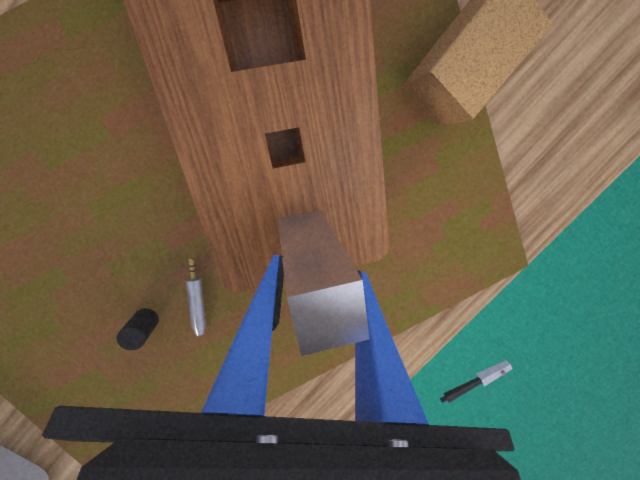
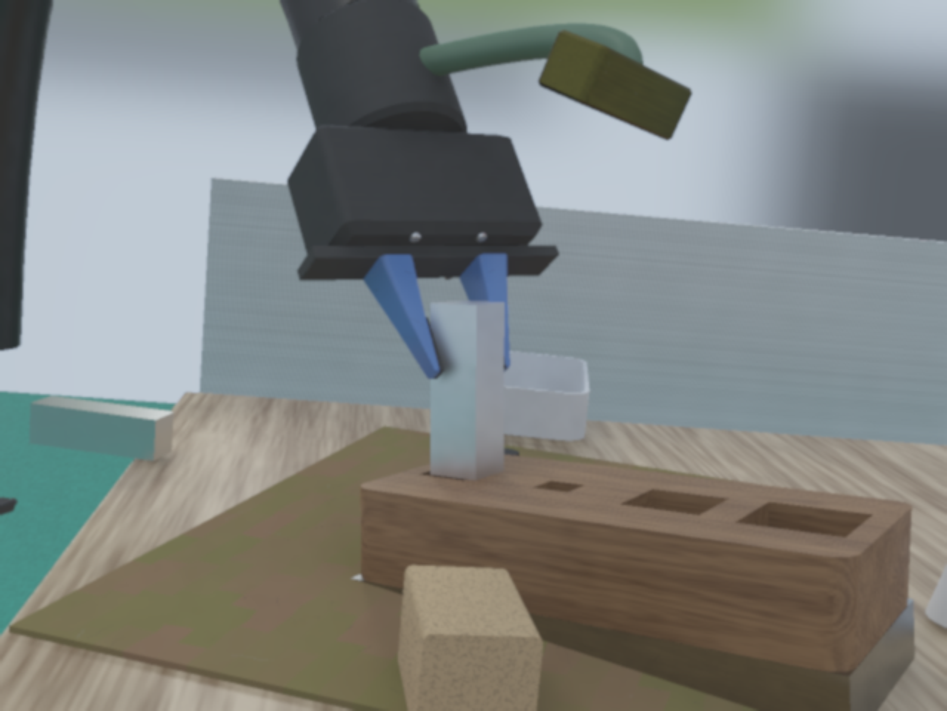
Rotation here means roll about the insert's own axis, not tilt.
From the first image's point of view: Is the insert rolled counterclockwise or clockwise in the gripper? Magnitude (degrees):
Counterclockwise, 26°
